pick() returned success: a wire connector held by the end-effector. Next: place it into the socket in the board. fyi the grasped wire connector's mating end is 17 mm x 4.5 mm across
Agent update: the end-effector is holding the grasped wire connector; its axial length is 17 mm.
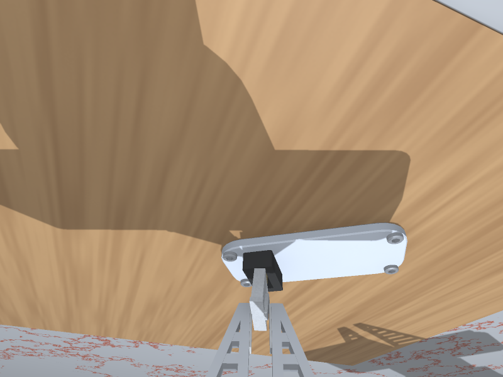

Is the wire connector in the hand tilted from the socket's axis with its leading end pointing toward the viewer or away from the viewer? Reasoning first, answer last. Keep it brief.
Leading end at (261, 281)
10 mm back along its center line: (259, 301)
If it were straight, that would be at (261, 304)
The difference has a component of 2.5 px toward the viewer
At about 0.93 px/mm, that's 2.5 / 0.93 = 2.7 mm
Its rear end leans asin(2.7 / 10) = 16° that way, so its leading end points away from the viewer
=> Away
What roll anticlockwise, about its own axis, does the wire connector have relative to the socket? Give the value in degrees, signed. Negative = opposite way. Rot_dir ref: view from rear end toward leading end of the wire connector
-8
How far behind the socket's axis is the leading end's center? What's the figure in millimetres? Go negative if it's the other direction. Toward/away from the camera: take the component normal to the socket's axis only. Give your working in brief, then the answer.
Leading end at (261, 281), socket at (263, 280)
Gap along the axis ≈ 3.6 mm
Pushed straight in, it lands at (261, 273)
Its miss has a component of 6.8 px toward the viewer
Scale that way ≈ 0.99 px/mm
Offset = 6.8 / 0.99 = 6.9 mm
=> -6.9
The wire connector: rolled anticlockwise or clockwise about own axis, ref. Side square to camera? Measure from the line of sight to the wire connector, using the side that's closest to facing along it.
Anticlockwise
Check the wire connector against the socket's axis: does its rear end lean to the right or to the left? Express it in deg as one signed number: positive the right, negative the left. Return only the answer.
-4
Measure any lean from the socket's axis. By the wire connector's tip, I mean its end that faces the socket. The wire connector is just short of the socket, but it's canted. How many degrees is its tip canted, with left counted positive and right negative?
-4°
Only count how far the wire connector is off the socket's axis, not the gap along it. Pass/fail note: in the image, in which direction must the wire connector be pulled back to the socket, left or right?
Right
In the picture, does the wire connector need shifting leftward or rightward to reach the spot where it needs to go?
It needs shifting rightward.
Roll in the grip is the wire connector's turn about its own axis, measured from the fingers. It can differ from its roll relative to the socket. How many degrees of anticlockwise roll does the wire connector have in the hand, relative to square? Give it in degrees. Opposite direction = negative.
5
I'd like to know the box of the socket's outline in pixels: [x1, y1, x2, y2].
[253, 271, 273, 288]
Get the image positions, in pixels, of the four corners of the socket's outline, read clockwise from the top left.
(253, 272), (265, 271), (273, 288), (262, 288)
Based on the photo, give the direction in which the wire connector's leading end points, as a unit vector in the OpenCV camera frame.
[0.09, -0.57, 0.82]
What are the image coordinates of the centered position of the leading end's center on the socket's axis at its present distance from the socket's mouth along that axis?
(263, 288)
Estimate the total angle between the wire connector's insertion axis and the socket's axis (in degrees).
16°
